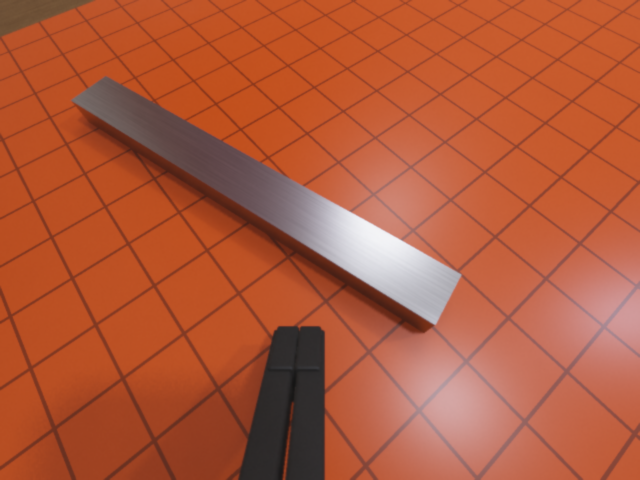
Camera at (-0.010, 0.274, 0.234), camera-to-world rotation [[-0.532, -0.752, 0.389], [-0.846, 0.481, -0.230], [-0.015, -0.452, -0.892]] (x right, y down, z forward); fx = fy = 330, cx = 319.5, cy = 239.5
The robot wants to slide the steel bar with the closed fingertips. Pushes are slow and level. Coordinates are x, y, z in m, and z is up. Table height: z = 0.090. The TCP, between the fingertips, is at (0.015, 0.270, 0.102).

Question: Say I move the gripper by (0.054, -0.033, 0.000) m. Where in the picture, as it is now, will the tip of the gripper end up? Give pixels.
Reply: (302, 205)

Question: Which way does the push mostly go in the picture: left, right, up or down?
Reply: up

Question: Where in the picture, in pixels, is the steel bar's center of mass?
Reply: (239, 183)

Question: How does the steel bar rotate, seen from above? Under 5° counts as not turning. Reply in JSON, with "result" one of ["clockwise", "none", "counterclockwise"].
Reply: {"result": "counterclockwise"}
